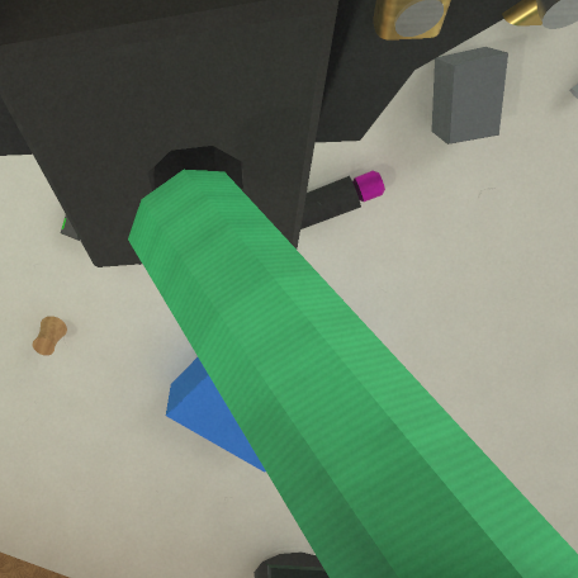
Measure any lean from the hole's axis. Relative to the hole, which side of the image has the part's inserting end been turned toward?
Left
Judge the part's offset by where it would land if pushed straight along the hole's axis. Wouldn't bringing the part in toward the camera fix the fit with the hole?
No
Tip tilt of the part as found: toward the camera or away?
As found, the tip is tilted 11.5° away from the camera.
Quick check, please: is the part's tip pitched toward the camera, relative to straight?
No
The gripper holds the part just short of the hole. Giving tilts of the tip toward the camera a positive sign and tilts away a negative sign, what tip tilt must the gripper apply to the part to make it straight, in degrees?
+11.5°
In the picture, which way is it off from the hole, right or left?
left
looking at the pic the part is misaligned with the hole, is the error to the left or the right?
to the left
